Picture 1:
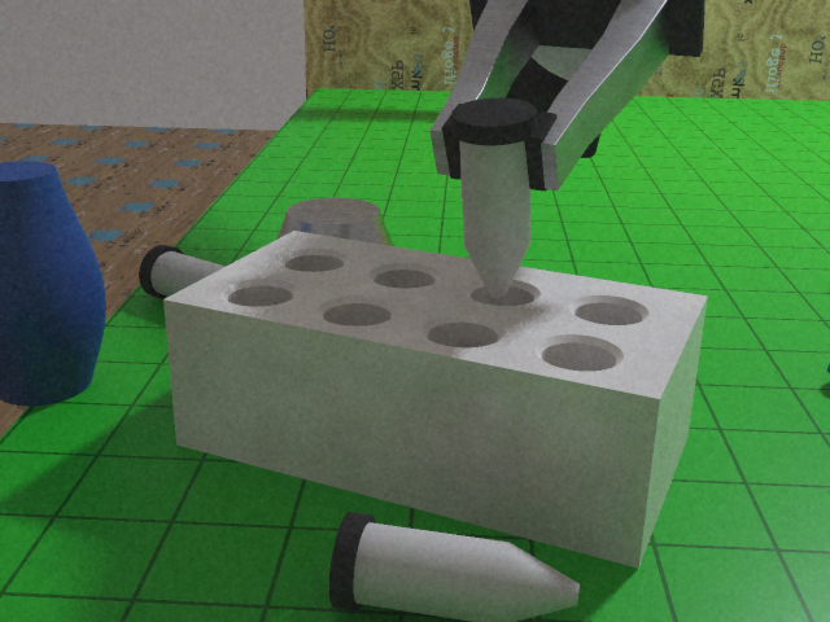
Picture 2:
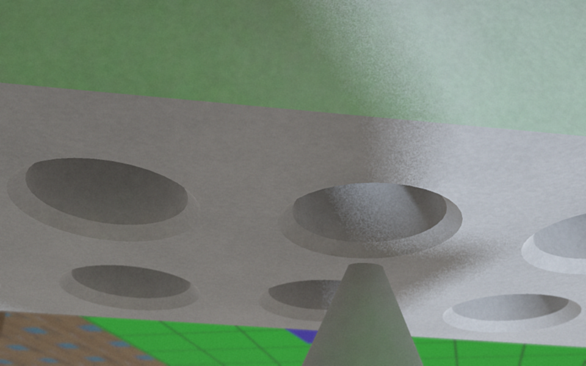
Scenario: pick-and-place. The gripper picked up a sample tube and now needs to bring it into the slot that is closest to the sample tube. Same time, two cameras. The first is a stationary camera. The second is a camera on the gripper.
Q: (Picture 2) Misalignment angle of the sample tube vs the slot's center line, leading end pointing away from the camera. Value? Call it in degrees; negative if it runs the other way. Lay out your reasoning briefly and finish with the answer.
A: If it were straight, the sample tube would be seen about 69° from end-on
It's seen about 78° from end-on
Its rear end leans 78 - 69 = 9° away from the camera, so its leading end points towards the camera
Final answer: -9
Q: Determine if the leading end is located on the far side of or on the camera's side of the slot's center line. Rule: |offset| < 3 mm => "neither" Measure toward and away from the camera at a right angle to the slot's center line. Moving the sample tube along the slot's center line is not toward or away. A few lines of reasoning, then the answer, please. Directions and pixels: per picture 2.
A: Picture 2: leading end at (365, 266), slot at (368, 225)
Picture 1: leading end at (498, 294), slot at (502, 291)
Let g be the gap along the axis, d the offset away from picture 2's camera, and s the offset to the right in picture 2
s ≈ -0.7 mm
In picture 2 it looks 6.5 mm out along the axis: 0.91 g + 0.41 d = 6.5
In picture 1 it looks -1.0 mm out along the axis: 0.93 g - 0.36 d - 0.03 s = -1.0
Solving: g = 2.7 mm, d = 9.8 mm
Final answer: Far side
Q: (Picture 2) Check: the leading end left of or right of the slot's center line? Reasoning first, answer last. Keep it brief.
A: Leading end at (365, 266), slot at (368, 225)
Gap along the axis ≈ 2.7 mm
Pushed straight in, it lands at (365, 250)
Its miss has a component of 4.4 px left
Scale that way ≈ 6.6 px/mm
Offset = 4.4 / 6.6 = 0.7 mm
Final answer: Left
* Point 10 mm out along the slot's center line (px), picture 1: (503, 264)
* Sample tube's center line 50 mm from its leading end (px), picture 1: (495, 156)
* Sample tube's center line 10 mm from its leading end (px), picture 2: (364, 331)
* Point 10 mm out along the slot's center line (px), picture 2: (370, 290)
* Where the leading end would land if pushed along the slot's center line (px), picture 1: (497, 301)
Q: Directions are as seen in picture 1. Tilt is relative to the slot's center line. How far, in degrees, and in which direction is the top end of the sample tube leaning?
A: 4° to the left
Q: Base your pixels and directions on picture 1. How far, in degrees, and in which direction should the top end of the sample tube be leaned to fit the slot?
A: 4° to the right
